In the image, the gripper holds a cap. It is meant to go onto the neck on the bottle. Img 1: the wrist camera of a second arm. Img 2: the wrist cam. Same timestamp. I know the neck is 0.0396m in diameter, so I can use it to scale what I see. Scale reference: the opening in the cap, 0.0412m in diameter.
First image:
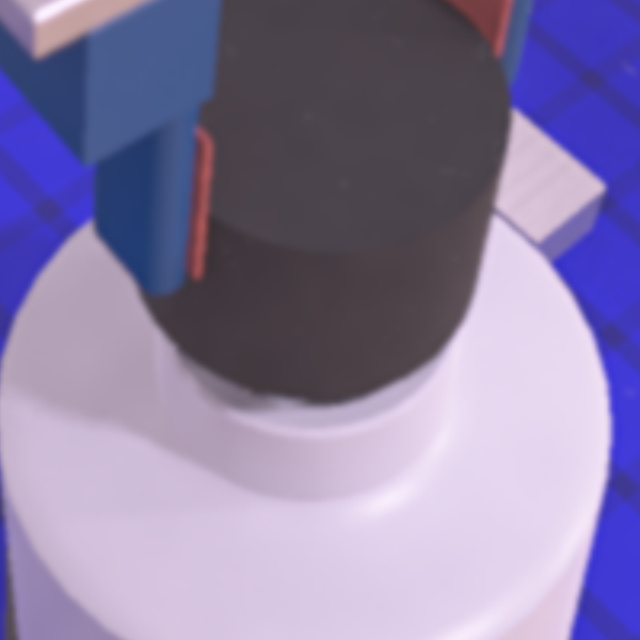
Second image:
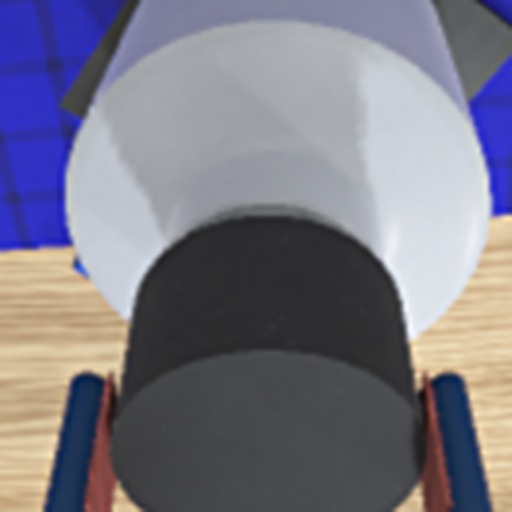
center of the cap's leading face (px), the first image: x=304, y=246
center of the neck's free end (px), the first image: x=309, y=295
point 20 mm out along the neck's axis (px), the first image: x=315, y=201
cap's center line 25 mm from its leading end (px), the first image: x=321, y=120
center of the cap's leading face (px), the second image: x=268, y=324
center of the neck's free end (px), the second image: x=271, y=296
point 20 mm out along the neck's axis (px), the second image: x=266, y=375
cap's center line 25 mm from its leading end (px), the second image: x=268, y=438
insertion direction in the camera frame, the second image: [0.04, -0.56, 0.83]
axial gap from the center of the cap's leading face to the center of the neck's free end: 0.9 cm
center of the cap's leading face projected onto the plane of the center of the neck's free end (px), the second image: x=270, y=290
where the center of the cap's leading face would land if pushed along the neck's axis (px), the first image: x=301, y=288
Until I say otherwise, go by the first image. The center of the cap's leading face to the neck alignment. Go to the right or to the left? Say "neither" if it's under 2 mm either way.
neither
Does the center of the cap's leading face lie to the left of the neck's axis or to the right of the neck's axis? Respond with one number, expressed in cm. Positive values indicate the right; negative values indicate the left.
-0.1
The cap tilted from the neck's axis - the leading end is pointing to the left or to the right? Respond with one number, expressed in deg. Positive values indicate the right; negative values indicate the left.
-2.7
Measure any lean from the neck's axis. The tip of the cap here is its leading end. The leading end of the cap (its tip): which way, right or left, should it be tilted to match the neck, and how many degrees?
Right, 2.7°
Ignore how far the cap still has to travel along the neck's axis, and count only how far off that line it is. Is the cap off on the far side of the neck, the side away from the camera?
Yes
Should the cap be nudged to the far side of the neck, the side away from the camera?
No
